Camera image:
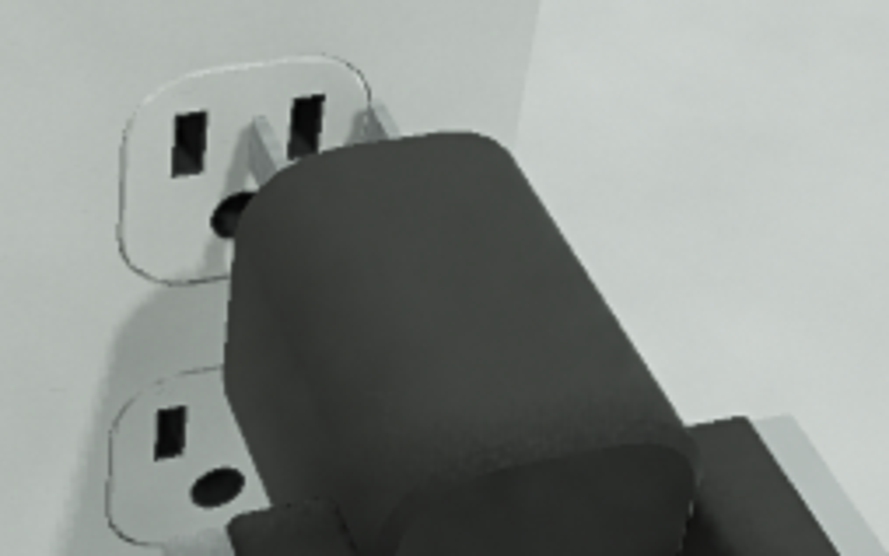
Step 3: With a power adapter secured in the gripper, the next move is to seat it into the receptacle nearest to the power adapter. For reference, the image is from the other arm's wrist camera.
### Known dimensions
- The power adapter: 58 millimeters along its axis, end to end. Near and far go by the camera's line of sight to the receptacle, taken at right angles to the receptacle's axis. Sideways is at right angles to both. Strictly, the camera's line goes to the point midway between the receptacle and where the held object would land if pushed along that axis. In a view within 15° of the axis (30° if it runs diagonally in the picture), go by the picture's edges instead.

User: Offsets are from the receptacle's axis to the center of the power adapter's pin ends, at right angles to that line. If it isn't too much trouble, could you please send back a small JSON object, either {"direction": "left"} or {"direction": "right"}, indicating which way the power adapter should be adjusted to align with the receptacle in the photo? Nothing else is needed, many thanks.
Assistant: {"direction": "left"}
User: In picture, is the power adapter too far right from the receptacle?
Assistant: Yes
